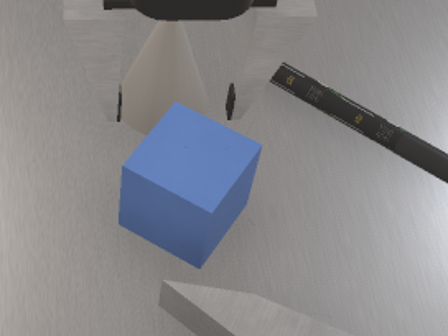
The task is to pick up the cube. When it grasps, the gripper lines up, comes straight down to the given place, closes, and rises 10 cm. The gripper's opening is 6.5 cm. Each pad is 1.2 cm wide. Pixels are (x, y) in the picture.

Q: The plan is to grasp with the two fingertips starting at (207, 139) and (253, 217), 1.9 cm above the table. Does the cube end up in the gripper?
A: No
